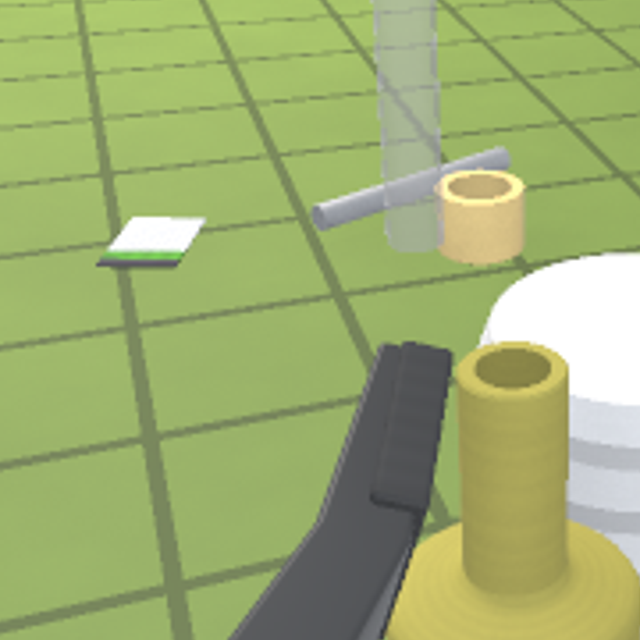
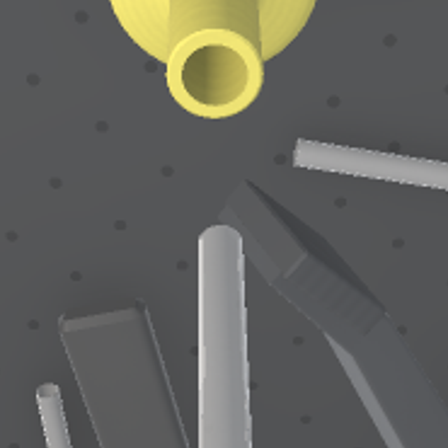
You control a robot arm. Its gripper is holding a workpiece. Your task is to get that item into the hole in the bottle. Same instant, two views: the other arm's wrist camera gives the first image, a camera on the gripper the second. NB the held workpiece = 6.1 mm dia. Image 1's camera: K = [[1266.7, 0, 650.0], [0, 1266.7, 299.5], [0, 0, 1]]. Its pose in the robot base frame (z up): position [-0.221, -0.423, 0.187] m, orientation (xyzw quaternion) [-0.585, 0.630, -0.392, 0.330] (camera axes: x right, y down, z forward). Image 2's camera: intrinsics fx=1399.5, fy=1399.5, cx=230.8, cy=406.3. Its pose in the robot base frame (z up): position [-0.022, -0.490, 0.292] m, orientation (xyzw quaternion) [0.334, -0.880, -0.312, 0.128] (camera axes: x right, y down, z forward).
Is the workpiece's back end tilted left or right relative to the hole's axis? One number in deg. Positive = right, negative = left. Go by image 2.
0.1
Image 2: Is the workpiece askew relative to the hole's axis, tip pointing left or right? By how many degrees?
Left, 0.1°
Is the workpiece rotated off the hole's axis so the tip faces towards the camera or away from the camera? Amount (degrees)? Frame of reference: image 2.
0.0°
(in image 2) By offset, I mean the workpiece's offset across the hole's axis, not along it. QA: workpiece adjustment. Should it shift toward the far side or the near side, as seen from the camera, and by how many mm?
Near side, 14.4 mm
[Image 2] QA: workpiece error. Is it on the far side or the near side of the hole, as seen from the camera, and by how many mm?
Far side, 14.4 mm
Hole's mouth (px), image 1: (513, 368)
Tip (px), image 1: (415, 240)
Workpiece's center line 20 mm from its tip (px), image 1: (406, 63)
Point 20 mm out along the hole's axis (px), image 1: (511, 223)
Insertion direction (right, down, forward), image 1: [-0.04, 0.88, 0.48]
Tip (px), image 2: (220, 243)
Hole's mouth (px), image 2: (214, 75)
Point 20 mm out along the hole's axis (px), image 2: (216, 142)
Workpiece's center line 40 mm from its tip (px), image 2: (224, 428)
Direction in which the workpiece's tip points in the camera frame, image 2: [-0.02, -0.63, 0.77]
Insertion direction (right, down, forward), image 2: [-0.02, -0.63, 0.77]
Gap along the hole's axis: 22.6 mm
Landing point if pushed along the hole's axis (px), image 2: (218, 163)
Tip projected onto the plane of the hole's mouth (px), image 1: (424, 414)
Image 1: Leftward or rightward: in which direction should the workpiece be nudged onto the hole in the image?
Rightward
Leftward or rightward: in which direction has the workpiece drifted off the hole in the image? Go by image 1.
Leftward
